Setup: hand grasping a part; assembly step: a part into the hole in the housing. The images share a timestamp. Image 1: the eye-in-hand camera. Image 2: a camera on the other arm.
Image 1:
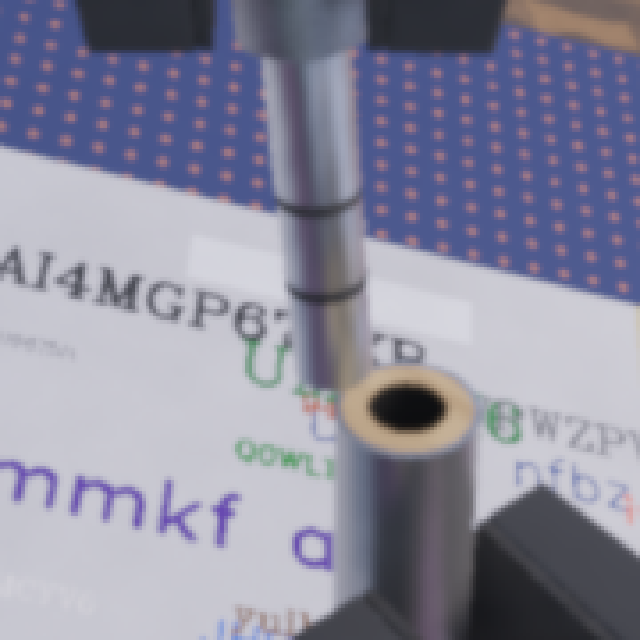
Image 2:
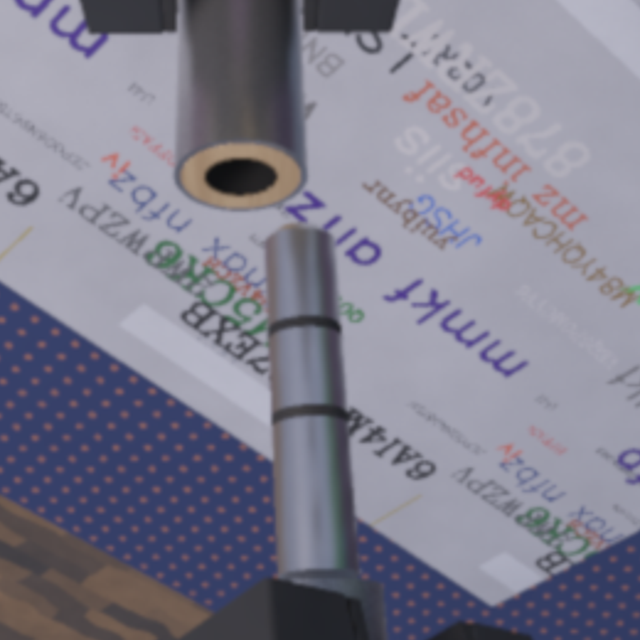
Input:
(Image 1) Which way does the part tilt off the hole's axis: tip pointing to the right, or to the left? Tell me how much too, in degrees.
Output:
Right, 4.2°
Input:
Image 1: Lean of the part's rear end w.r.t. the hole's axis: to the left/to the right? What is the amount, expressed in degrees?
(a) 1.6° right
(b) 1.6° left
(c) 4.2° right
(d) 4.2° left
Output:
d
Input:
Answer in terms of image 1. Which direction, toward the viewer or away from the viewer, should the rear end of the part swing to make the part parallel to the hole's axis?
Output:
Toward
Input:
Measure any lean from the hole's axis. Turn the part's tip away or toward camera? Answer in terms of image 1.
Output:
away
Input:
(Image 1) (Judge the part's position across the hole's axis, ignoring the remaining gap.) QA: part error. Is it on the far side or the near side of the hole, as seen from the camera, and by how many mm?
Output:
Near side, 1 mm
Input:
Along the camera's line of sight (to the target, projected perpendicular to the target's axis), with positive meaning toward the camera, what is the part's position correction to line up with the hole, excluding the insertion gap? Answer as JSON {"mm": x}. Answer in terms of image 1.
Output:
{"mm": -1}
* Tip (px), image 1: (334, 376)
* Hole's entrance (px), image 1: (407, 407)
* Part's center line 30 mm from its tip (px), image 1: (304, 30)
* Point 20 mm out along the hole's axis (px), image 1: (414, 200)
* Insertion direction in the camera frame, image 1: [0.02, 0.83, 0.55]
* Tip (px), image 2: (299, 232)
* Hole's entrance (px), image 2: (240, 177)
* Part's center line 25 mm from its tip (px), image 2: (315, 521)
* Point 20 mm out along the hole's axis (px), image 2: (242, 389)
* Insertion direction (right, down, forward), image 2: [0.00, -0.83, 0.56]
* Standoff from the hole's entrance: 4 mm
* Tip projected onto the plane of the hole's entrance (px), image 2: (297, 194)
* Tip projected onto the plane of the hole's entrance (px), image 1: (334, 415)
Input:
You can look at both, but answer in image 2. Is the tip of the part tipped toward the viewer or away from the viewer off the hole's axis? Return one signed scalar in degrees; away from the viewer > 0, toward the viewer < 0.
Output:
-4.9
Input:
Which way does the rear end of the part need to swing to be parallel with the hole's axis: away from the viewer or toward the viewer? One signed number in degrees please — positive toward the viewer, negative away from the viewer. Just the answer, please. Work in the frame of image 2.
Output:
4.9
